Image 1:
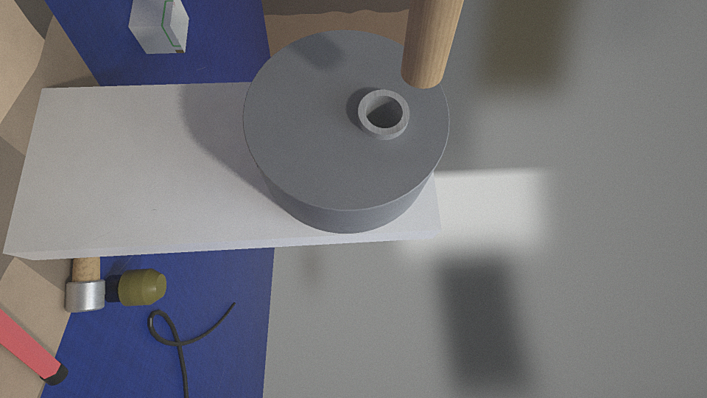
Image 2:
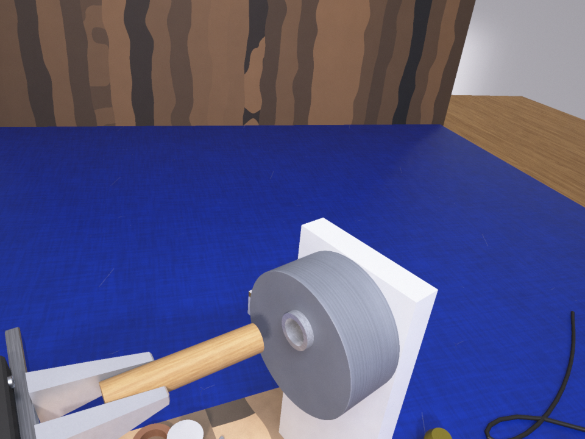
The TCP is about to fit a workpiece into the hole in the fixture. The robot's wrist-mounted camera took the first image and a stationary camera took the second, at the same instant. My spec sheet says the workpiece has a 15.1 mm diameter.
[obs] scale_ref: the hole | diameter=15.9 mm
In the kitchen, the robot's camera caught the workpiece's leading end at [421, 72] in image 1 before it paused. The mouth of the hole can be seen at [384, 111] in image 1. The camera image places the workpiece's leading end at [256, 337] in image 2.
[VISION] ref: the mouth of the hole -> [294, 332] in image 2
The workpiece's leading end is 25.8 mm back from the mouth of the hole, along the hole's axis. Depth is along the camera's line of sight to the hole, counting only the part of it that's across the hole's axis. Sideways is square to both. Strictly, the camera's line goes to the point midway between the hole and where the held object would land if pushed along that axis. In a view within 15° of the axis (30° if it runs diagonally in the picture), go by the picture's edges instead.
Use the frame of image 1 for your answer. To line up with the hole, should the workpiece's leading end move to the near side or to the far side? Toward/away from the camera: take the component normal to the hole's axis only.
Near side
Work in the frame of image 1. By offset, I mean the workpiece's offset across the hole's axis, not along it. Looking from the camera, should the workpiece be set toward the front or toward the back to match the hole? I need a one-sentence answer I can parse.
It should be set toward the front.
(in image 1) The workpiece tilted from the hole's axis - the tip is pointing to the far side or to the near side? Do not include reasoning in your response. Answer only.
Near side
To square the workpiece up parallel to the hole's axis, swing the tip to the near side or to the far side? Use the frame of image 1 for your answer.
Far side
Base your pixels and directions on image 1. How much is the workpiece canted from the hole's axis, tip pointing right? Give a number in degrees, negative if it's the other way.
4
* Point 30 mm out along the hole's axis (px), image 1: [393, 64]
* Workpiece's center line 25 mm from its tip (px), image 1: [434, 10]
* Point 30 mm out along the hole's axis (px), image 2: [248, 356]
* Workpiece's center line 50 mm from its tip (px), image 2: [156, 378]
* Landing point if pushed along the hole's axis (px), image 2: [296, 317]
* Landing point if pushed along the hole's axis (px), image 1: [408, 111]
